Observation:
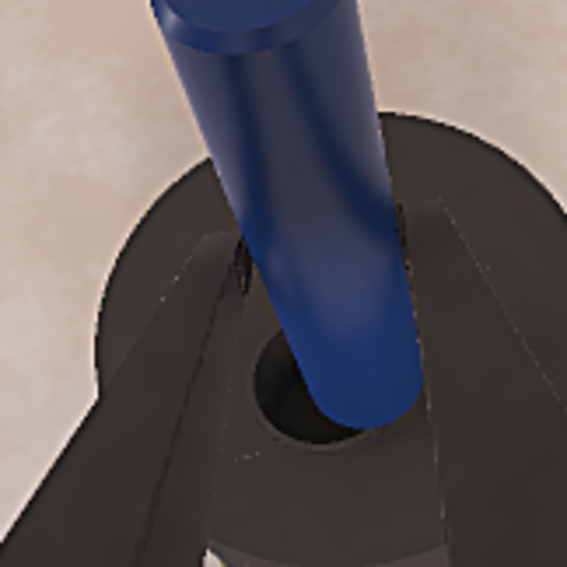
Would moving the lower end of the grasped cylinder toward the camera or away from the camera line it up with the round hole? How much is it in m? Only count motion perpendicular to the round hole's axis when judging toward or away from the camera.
0.0031 m away
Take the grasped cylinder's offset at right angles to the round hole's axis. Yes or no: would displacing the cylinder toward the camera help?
No
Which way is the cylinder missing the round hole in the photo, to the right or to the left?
It's missing it to the right.
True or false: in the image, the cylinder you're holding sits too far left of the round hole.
False
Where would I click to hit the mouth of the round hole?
(324, 376)
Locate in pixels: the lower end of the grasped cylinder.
(366, 378)
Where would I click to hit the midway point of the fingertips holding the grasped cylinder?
(325, 227)
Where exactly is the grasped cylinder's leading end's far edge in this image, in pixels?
(352, 336)
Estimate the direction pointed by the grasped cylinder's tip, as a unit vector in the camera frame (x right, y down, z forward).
[0.13, 0.62, 0.77]
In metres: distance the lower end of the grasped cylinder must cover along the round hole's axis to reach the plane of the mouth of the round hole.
0.0001 m
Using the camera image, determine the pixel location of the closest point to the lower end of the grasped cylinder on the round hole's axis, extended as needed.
(324, 376)
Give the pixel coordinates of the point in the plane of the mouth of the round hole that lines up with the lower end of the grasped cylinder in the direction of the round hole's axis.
(366, 378)
